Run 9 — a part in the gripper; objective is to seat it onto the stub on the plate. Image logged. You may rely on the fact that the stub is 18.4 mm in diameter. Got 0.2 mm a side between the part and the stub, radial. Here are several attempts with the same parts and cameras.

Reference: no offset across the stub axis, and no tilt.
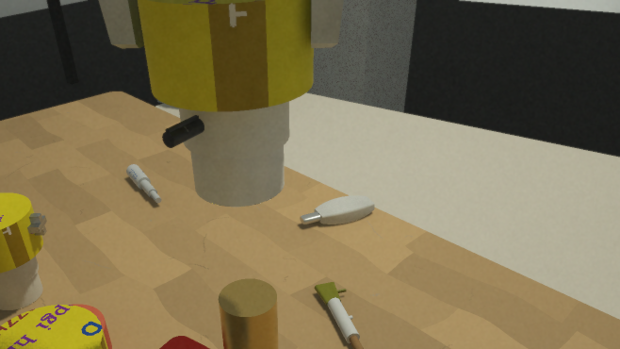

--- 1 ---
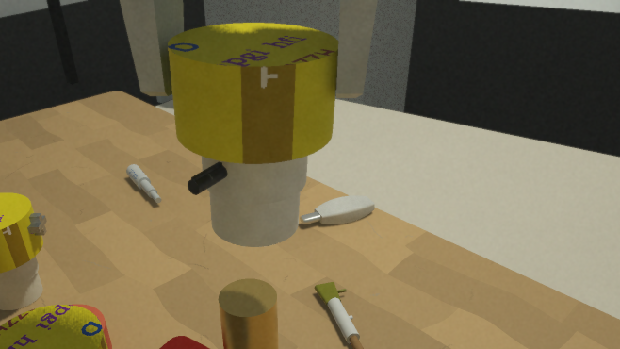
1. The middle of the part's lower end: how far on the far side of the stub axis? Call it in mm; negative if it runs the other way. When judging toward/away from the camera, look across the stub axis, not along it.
-2
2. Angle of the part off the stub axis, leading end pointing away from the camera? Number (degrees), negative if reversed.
+0.6
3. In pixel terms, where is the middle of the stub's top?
(247, 297)
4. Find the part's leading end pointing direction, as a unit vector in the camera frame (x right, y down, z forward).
[-0.01, 0.83, 0.56]

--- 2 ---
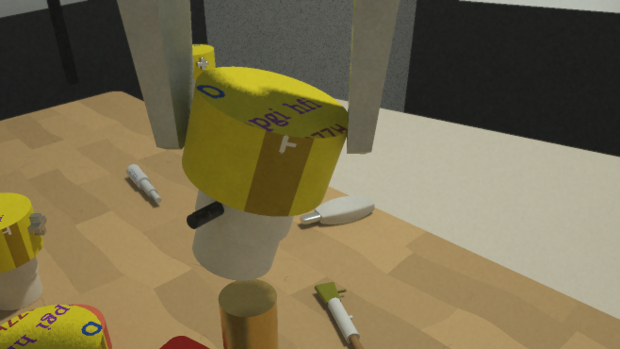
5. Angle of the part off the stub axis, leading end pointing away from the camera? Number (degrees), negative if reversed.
+3.7
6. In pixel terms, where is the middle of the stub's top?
(247, 297)
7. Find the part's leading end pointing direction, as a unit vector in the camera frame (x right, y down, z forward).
[-0.25, 0.78, 0.57]

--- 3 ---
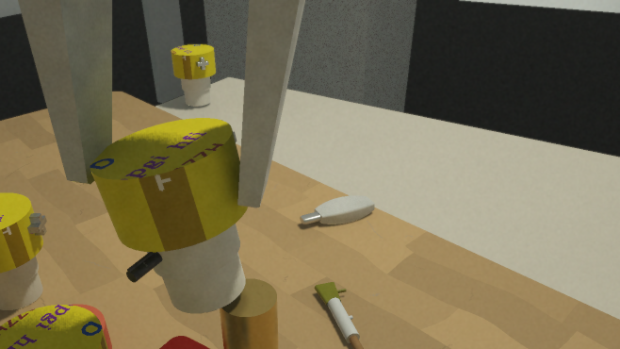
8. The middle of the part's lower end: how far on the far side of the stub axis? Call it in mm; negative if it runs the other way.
+3
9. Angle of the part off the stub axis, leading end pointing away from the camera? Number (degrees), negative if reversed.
-3.1
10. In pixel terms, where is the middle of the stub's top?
(247, 297)
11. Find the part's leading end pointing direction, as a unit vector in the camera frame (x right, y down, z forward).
[0.20, 0.83, 0.52]

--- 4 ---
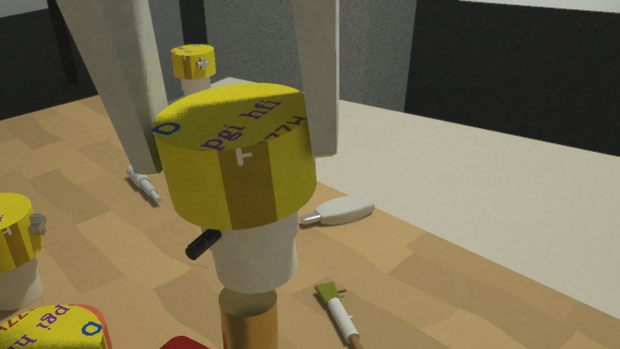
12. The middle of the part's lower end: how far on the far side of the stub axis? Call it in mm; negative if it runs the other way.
-1
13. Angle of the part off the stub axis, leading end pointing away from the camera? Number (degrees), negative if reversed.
+2.5
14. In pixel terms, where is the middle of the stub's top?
(247, 297)
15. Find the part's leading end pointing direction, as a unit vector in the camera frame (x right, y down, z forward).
[0.12, 0.80, 0.59]

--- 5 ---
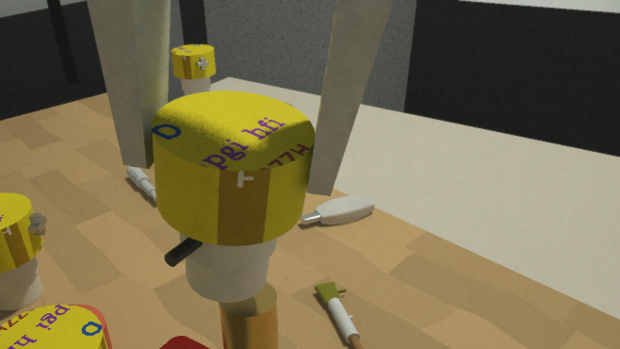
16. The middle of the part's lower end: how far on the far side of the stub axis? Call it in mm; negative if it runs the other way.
-2
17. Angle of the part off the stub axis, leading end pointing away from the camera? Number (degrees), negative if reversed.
+6.9
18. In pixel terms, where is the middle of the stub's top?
(247, 297)
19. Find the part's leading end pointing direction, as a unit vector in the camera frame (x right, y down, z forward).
[-0.09, 0.76, 0.64]

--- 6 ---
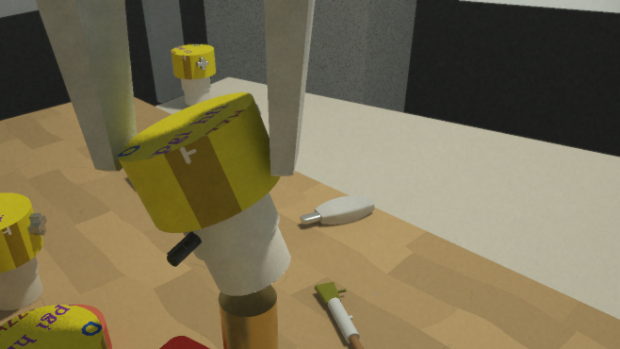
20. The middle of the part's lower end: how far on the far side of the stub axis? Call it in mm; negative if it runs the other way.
+1
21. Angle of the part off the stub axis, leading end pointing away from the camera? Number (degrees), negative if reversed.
-5.6
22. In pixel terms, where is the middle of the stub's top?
(247, 297)
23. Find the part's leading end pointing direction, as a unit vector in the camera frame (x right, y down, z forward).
[0.36, 0.81, 0.46]

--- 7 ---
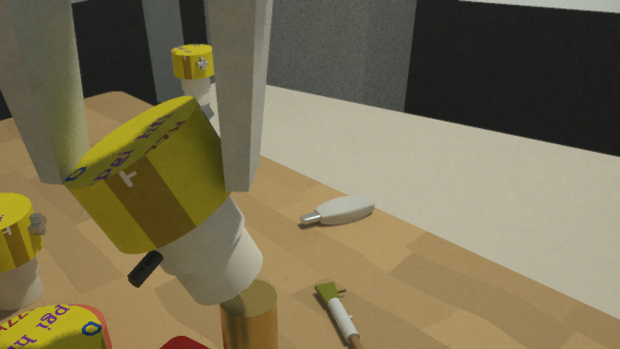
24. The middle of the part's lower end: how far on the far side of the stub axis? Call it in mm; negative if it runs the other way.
-3
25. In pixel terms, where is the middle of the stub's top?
(247, 297)
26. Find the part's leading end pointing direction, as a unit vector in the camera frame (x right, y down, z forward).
[0.46, 0.73, 0.50]
